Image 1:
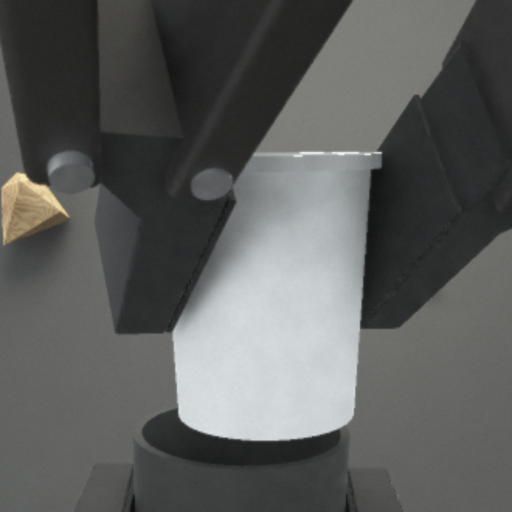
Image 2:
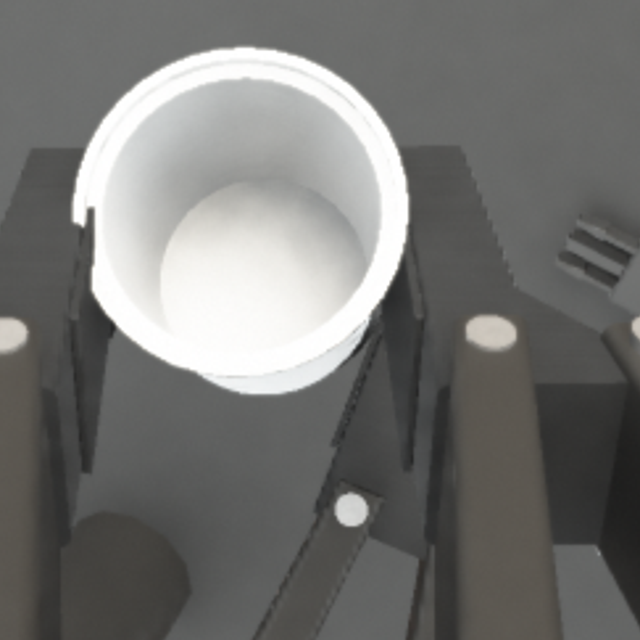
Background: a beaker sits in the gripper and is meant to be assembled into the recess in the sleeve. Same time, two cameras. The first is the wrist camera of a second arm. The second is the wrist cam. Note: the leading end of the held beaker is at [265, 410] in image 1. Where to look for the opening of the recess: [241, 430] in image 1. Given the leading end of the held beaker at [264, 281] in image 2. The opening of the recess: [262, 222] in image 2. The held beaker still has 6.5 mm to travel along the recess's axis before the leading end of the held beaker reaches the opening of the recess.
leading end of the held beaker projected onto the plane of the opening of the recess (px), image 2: [265, 290]
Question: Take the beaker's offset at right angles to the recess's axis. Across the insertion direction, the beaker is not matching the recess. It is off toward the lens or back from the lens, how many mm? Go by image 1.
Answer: Toward the lens, 8.6 mm.
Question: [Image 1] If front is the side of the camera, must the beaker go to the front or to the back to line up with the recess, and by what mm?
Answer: To the back, 8.6 mm.
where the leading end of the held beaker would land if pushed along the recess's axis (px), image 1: [264, 446]
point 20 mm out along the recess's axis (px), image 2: [257, 185]
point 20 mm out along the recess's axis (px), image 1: [243, 320]
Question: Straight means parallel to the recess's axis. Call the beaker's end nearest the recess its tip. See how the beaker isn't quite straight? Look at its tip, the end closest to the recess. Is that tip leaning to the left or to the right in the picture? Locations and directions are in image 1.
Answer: Right
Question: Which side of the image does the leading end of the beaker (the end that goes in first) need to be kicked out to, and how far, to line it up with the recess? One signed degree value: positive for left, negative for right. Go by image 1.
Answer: 2°
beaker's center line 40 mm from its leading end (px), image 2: [240, 208]
